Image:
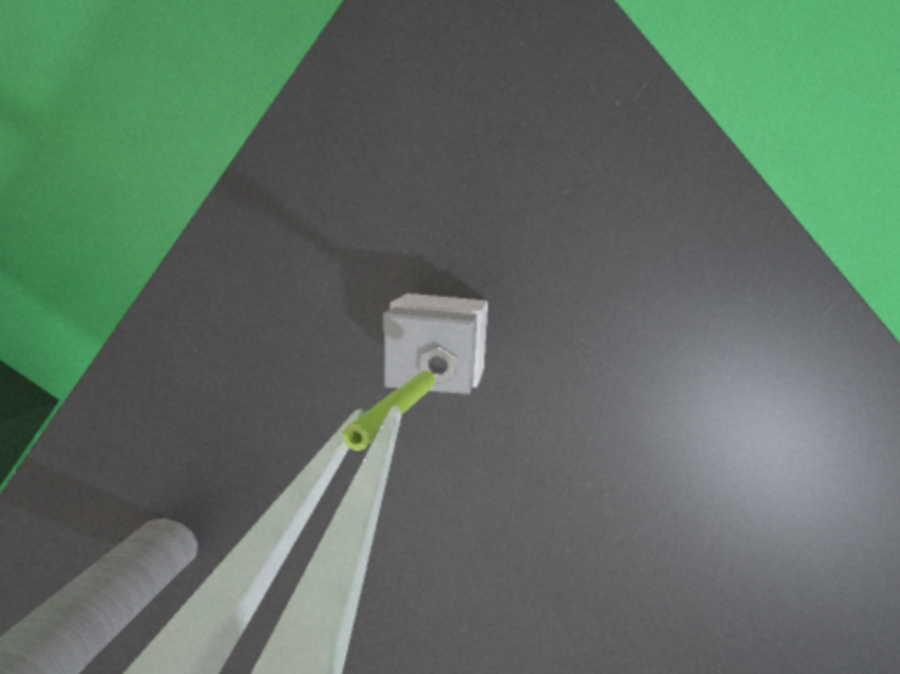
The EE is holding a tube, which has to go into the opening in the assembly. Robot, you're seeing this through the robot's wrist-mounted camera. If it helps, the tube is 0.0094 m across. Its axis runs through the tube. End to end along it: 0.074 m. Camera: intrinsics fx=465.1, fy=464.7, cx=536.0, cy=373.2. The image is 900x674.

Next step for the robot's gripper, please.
Tilt the tube's tail end 6° to the right and 3° toward the bottom of the picture, pivoting on its tip. Move the tube 1.2 mm toward the bottom of the picture. Then push it straight in.

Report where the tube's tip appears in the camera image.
(426, 379)

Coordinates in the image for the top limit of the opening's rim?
(436, 356)

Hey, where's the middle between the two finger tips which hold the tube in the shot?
(379, 412)

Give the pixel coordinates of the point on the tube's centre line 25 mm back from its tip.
(407, 394)

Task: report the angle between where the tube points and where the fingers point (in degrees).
13

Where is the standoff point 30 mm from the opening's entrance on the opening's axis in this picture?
(425, 383)

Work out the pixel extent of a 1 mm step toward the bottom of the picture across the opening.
1.8

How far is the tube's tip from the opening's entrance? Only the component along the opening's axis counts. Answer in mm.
Can't tell exactly from this far: roughly 18 to 45 mm. A closer look would settle it.

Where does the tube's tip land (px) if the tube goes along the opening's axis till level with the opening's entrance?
(437, 364)

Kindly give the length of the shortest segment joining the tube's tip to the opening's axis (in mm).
1.2
